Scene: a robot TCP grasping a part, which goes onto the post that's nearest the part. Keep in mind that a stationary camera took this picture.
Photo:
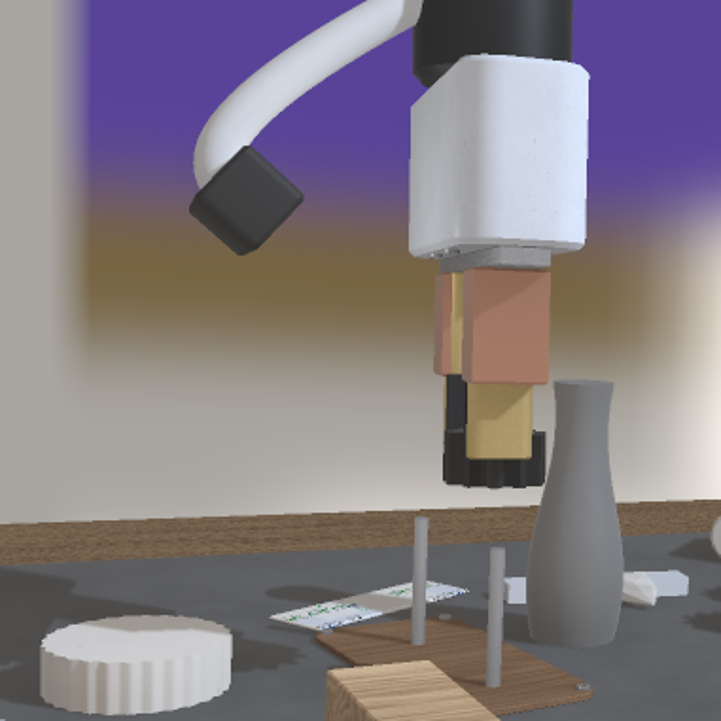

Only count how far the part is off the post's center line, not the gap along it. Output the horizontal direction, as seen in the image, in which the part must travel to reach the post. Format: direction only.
right
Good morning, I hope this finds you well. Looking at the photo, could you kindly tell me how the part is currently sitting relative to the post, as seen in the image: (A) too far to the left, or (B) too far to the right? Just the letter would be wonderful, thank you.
A
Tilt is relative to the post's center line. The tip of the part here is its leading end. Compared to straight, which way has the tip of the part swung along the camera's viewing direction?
Toward the camera
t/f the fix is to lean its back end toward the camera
true
